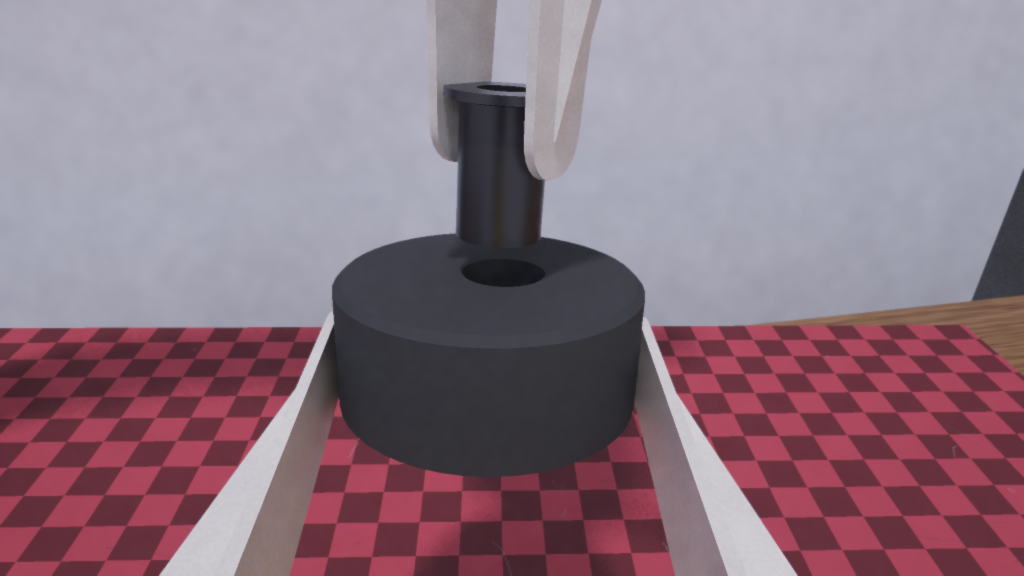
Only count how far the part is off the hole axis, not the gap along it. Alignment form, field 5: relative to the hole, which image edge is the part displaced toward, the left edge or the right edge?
Left edge

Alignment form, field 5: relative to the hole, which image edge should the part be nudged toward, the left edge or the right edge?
Right edge

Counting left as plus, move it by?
-1 mm

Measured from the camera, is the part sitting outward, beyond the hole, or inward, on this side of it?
Inward

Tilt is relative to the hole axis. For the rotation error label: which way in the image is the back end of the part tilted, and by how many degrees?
Right, 2°

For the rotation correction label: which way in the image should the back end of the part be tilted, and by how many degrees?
Left, 2°
